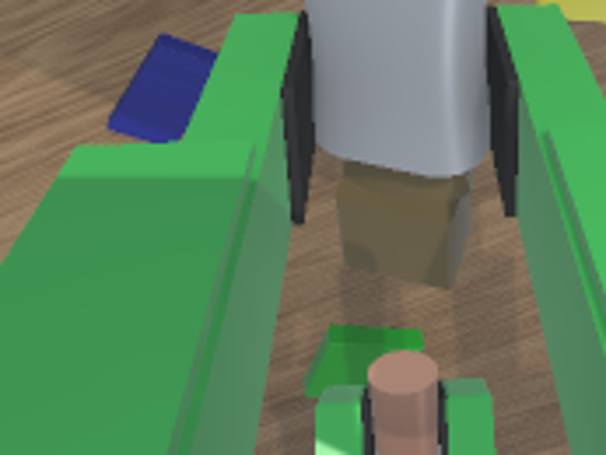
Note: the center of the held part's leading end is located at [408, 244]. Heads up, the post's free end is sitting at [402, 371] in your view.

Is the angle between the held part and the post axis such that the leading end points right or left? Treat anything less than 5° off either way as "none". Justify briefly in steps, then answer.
Leading end at [408, 244]
50 mm back along its center line: [398, 53]
If it were straight, that would be at [401, 53]
The difference has a component of 2.8 px left
At about 6.25 px/mm, that's 2.8 / 6.25 = 0.4 mm
Its rear end leans asin(0.4 / 50) = 0° that way
=> none
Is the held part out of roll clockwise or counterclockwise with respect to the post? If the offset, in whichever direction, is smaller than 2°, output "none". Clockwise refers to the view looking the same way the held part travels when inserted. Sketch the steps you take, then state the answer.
Across its leading end, its midline runs from [356, 232] to [462, 256]
Matched to the post, that would run from [353, 247] to [464, 241]
So it's rolled about 19° clockwise
=> Clockwise
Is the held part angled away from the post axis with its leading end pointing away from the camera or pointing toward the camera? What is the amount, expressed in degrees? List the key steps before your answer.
If it were straight, the held part would be seen about 36° from end-on
It's seen about 36° from end-on
Its rear end leans 36 - 36 = 0°
=> 0°
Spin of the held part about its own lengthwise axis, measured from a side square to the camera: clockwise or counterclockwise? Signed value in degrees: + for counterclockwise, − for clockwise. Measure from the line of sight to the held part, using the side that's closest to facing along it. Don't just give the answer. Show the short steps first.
Across its leading end, its midline runs from [356, 232] to [462, 256]
Square to the camera, that would run from [353, 248] to [464, 240]
So it's rolled about 20° clockwise
=> -20
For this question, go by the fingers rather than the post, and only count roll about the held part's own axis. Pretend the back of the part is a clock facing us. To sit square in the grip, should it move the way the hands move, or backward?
It should move backward, 19°.
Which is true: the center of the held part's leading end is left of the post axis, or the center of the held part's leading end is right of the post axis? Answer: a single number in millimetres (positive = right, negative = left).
2.5
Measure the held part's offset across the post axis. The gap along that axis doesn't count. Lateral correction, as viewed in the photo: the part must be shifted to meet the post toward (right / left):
Left
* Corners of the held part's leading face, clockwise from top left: [369, 200], [472, 223], [451, 292], [342, 265]
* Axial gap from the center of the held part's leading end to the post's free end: 47.6 mm
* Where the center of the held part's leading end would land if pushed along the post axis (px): [413, 371]
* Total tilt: 1°
